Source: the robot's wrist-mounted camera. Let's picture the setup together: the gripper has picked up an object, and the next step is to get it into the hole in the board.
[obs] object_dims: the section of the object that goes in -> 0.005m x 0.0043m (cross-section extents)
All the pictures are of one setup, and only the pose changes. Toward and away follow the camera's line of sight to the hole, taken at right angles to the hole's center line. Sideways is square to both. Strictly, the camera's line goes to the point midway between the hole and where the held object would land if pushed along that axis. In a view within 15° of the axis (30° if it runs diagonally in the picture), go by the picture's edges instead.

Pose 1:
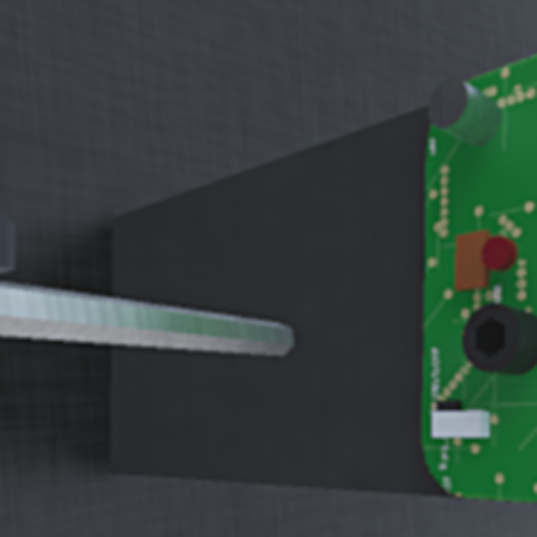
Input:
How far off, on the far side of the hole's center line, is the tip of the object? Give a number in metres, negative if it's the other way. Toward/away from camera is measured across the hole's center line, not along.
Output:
+0.0296

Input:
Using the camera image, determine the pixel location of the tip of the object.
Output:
[281, 339]

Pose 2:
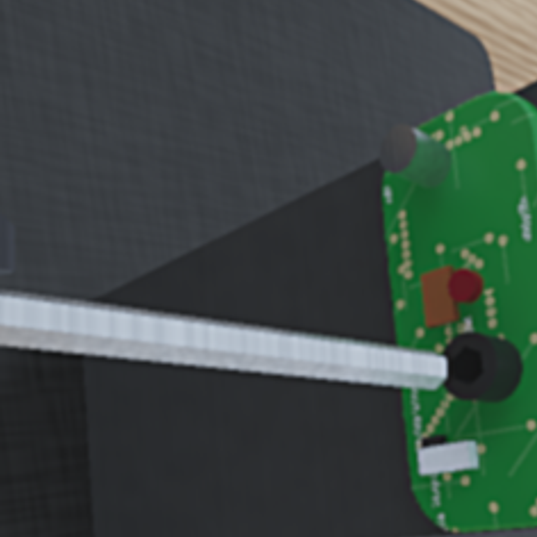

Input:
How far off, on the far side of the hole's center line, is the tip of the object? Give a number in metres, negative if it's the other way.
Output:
-0.0005

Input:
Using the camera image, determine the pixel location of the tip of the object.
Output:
[435, 370]

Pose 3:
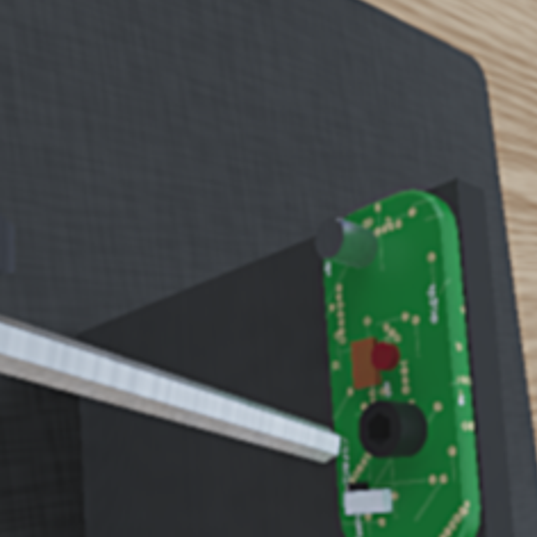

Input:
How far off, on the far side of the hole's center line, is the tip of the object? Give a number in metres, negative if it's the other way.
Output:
-0.0037

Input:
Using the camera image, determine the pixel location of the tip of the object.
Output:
[327, 445]

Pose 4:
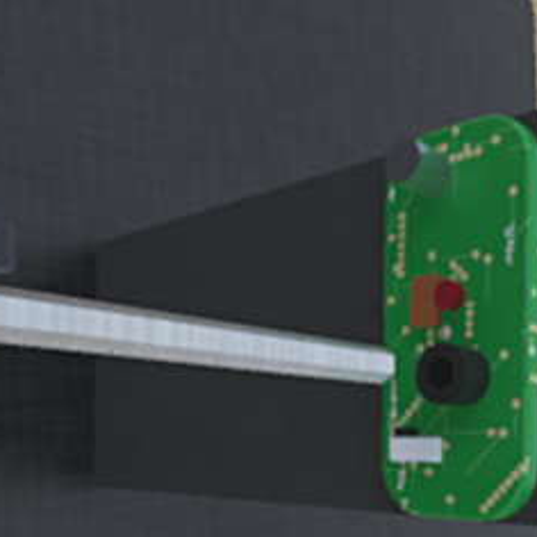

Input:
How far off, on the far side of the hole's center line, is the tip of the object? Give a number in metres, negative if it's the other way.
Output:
0.0000

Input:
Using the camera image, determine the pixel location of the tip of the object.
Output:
[383, 365]

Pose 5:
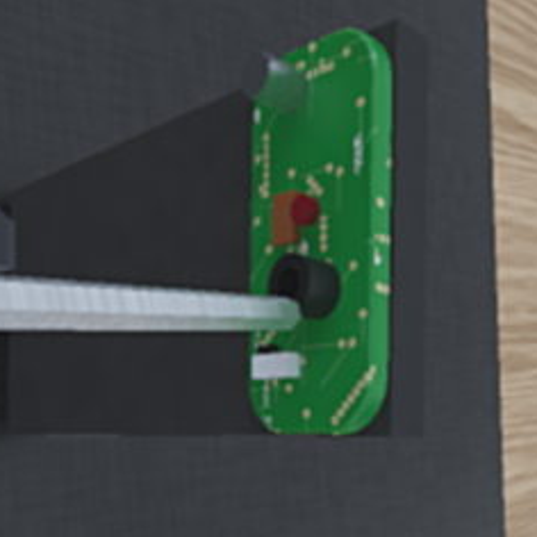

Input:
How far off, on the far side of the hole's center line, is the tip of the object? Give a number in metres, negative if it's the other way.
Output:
-0.0028

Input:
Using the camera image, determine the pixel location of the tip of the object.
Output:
[287, 314]

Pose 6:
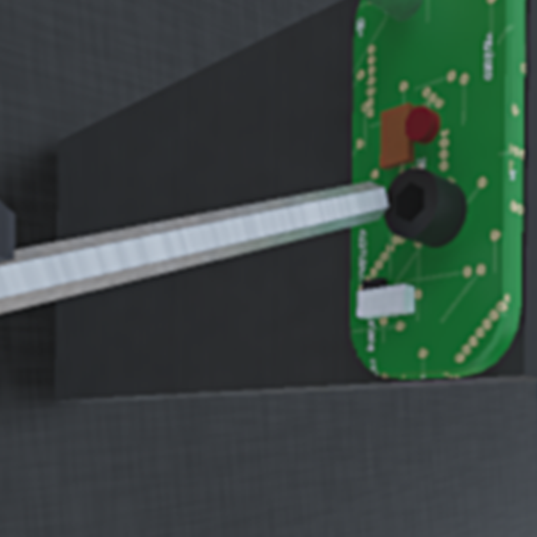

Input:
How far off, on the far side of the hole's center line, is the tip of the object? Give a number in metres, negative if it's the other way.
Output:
+0.0024

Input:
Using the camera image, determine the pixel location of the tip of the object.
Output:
[375, 200]
